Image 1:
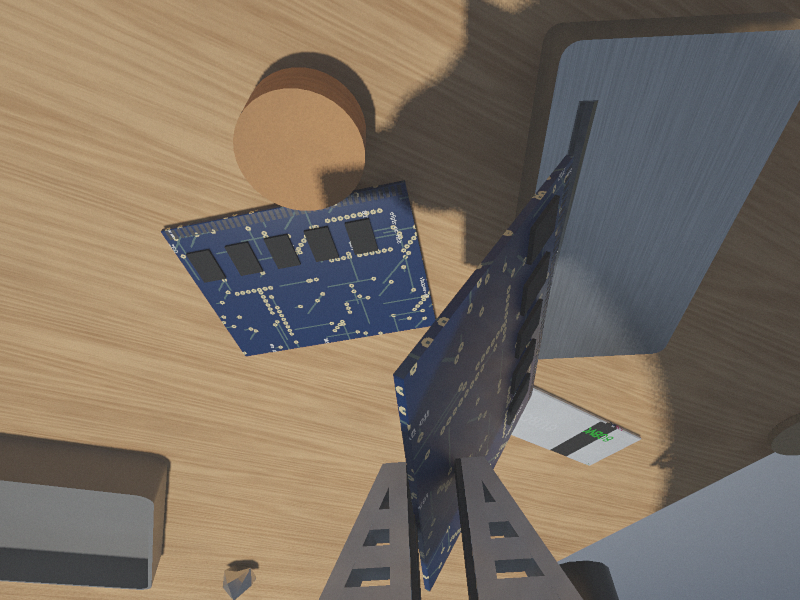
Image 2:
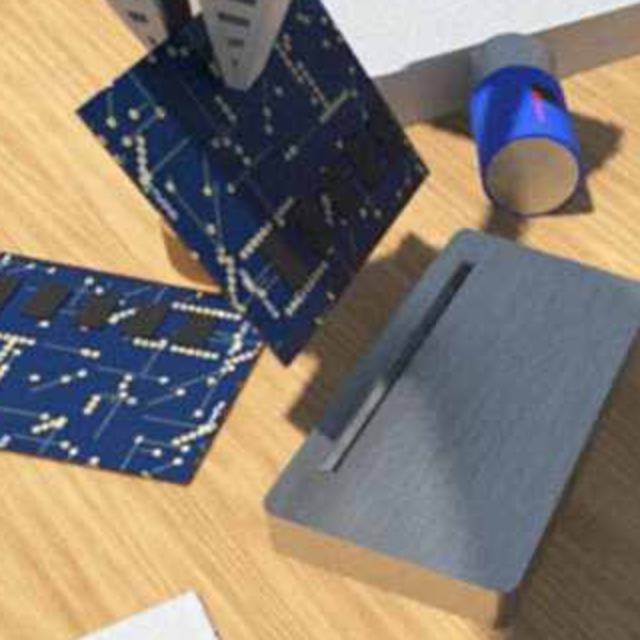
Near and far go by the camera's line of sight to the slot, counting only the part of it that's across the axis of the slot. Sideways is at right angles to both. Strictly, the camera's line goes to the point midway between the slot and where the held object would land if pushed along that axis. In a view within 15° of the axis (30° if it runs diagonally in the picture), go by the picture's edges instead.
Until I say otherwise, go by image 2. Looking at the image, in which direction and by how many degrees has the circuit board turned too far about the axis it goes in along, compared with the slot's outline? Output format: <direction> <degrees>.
counterclockwise 3
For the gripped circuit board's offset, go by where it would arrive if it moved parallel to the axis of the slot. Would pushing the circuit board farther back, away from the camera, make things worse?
Yes
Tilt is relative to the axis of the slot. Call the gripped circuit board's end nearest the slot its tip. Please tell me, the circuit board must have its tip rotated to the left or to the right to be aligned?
To the left.
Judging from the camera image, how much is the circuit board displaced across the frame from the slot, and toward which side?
9 mm toward the left
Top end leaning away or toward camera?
away
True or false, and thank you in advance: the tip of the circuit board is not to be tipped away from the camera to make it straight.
False
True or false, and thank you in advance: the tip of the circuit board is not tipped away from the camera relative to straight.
True
